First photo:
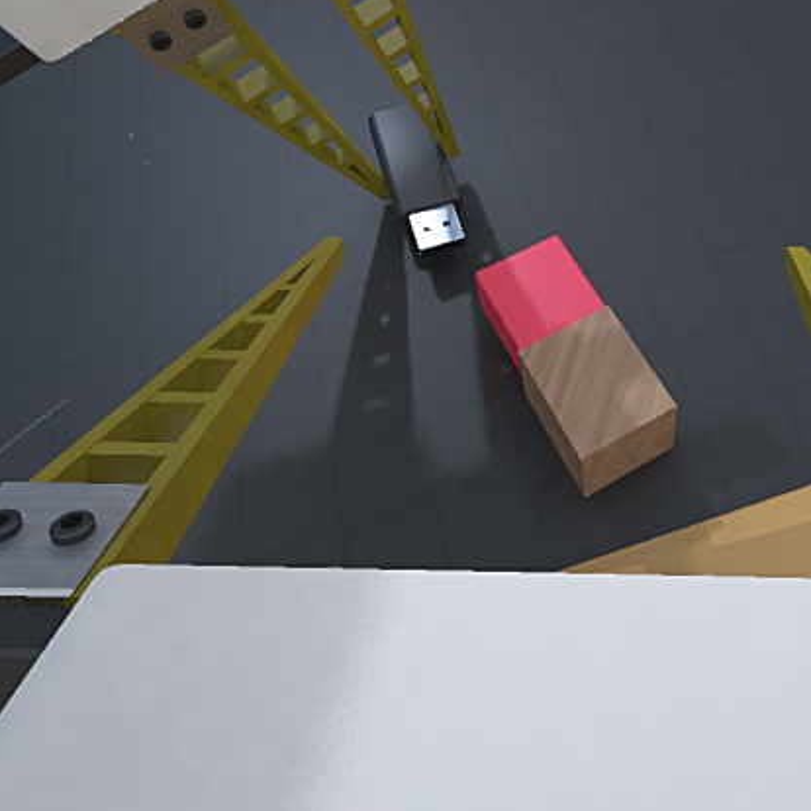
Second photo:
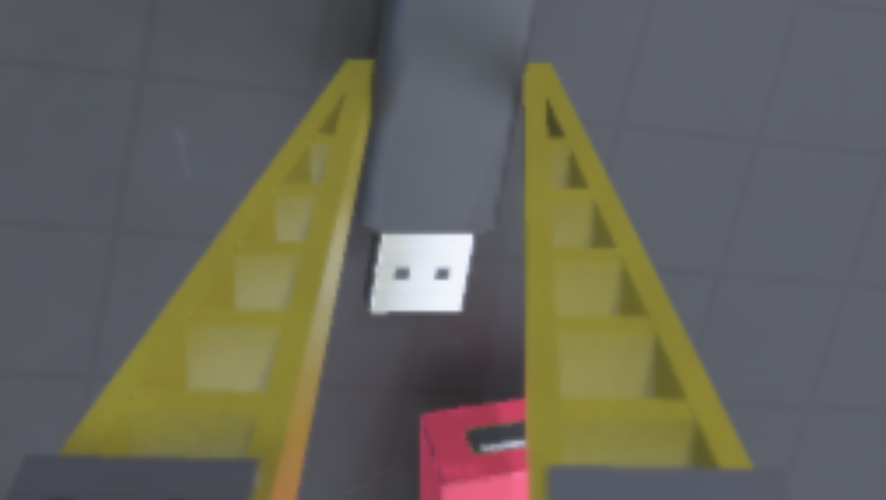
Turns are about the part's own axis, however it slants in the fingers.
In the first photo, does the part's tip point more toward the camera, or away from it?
toward
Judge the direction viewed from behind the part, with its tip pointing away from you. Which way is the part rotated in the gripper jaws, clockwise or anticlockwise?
anticlockwise
